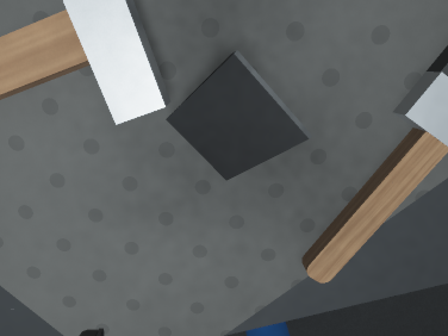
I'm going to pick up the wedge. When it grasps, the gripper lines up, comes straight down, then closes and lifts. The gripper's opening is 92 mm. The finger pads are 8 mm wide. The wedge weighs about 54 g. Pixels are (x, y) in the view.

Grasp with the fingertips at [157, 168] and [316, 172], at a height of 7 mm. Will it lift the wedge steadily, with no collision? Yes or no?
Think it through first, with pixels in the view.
Way in: clear.
The fingers overlap it by 9 mm from their tips.
They meet a corner or a slope.
That's too steep for friction to hold.
Answer: No
